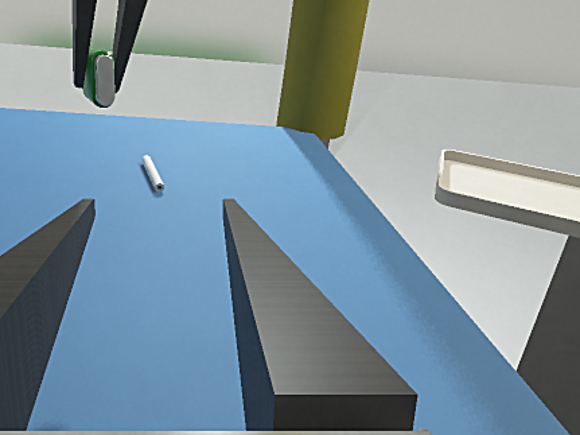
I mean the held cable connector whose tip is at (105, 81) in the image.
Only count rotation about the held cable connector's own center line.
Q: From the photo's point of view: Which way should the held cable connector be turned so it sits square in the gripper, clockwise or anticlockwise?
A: Clockwise
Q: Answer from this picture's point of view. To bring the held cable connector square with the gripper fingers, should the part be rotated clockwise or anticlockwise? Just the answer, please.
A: Clockwise
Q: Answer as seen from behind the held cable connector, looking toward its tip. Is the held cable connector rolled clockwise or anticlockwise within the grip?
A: Clockwise
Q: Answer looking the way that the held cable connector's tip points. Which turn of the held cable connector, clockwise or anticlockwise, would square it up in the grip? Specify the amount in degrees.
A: Anticlockwise, 9.8°
